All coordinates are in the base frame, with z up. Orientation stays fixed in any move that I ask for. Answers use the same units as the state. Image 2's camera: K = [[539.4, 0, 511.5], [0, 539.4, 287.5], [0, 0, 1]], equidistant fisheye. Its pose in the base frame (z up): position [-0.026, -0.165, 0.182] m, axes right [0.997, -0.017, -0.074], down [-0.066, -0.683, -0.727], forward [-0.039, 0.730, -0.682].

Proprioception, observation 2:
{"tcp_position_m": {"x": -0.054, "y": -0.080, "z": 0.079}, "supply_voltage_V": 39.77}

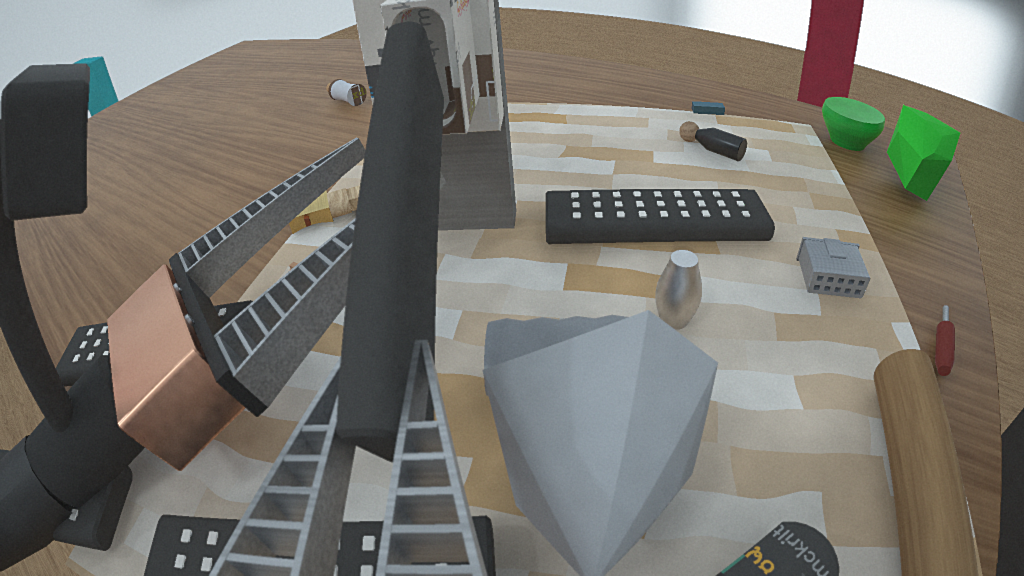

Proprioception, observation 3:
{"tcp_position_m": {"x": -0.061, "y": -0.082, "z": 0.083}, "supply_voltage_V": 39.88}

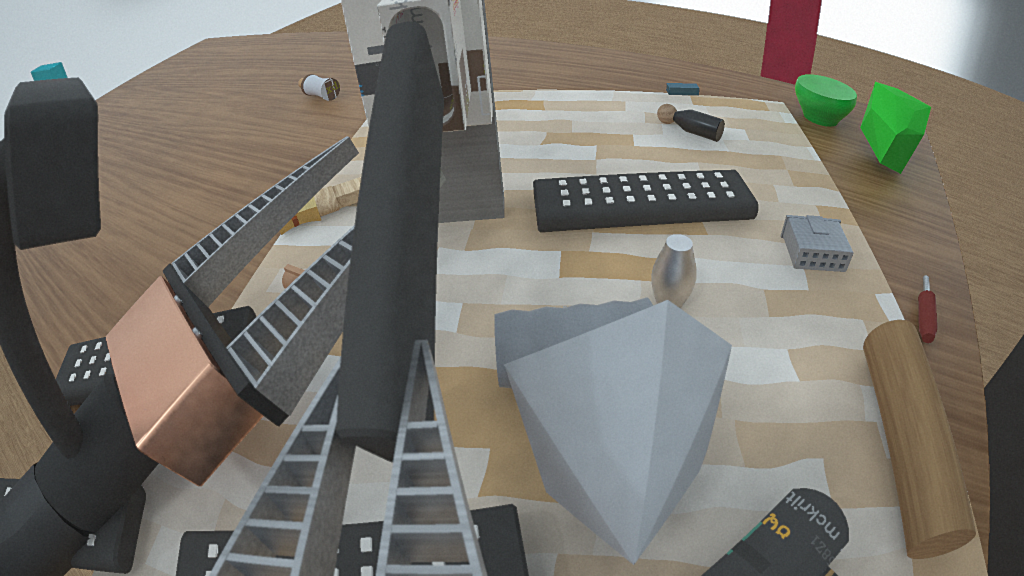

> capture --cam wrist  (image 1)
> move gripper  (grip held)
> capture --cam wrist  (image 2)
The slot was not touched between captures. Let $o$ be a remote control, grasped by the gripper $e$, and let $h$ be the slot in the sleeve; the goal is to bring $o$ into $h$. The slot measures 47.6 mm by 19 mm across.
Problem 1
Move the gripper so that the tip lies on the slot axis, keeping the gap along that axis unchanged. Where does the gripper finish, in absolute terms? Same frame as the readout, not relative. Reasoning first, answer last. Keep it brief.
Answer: Now at {"x": -0.061, "y": -0.082, "z": 0.083}
Move by {"x": 0.000, "y": 0.000, "z": -0.004}
x: -0.061 + 0.000 = -0.061
y: -0.082 + 0.000 = -0.082
z: 0.083 - 0.004 = 0.079
Answer: {"x": -0.061, "y": -0.082, "z": 0.079}
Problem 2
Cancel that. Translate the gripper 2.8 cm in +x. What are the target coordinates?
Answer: {"x": -0.033, "y": -0.082, "z": 0.083}
